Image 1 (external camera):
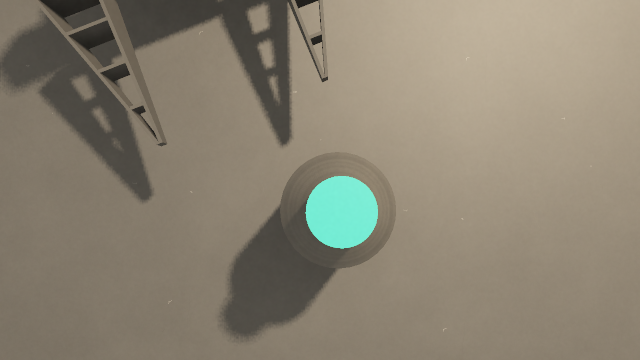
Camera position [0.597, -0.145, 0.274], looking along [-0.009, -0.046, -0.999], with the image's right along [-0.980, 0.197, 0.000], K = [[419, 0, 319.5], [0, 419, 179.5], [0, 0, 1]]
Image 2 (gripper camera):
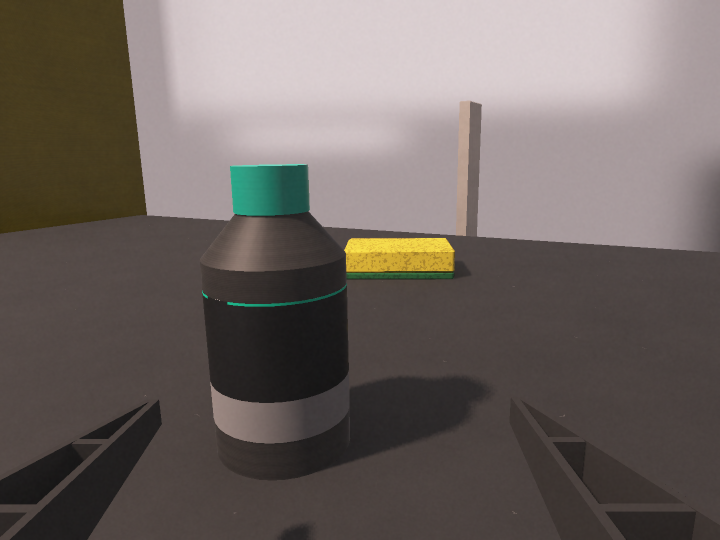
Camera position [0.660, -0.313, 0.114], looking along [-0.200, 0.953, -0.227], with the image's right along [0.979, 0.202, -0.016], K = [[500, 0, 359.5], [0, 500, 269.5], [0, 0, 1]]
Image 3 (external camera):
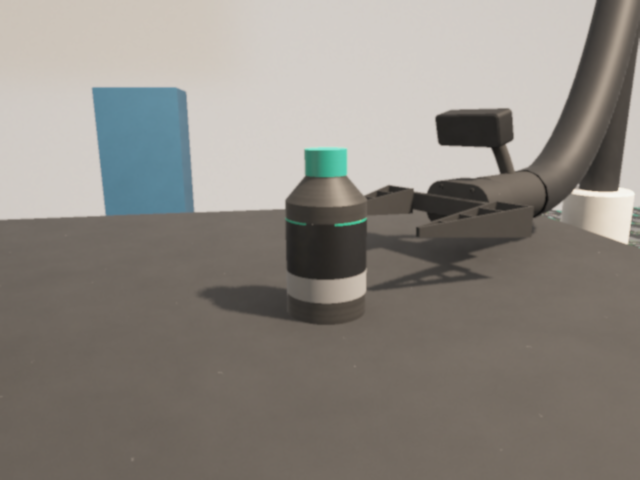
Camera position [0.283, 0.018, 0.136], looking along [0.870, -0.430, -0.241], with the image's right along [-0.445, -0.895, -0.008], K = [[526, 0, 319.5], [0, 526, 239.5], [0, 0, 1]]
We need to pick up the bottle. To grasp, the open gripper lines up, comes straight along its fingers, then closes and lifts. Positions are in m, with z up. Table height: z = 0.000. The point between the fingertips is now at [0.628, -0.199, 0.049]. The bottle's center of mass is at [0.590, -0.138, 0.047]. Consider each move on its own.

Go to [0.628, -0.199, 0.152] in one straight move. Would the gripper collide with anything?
No

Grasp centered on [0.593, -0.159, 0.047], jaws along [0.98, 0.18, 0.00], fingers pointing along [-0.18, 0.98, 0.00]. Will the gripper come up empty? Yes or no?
Yes

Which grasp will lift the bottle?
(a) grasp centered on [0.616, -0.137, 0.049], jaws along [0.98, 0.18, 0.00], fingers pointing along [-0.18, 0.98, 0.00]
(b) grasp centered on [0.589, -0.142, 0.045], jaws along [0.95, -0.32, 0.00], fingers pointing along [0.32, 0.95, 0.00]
(b)

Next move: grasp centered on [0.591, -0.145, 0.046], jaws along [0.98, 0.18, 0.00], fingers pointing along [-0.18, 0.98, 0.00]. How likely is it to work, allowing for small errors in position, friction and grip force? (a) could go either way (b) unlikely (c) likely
c

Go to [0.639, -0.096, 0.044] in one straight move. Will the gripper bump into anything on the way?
Yes.

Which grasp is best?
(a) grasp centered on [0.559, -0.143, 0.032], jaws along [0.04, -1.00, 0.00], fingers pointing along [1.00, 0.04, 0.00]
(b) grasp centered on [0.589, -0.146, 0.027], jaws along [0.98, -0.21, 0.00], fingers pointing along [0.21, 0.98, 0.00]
(b)

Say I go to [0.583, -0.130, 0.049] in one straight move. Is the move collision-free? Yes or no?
Yes

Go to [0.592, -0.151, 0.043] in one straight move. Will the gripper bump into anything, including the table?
No.

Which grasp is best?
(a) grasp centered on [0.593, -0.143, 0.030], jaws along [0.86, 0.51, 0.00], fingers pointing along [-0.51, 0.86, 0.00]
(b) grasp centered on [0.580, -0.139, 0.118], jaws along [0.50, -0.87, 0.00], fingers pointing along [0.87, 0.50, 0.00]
(a)

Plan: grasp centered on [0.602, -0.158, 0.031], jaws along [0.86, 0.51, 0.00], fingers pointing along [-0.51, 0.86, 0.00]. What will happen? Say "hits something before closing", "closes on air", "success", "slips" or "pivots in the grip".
slips

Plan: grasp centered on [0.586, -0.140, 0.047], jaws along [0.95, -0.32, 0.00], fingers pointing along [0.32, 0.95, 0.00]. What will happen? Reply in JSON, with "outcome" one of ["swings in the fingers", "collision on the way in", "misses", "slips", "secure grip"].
{"outcome": "secure grip"}

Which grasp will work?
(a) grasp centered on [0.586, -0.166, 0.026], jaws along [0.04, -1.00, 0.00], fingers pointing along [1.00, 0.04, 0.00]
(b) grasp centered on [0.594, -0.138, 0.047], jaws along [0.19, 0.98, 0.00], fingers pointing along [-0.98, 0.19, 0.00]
(b)
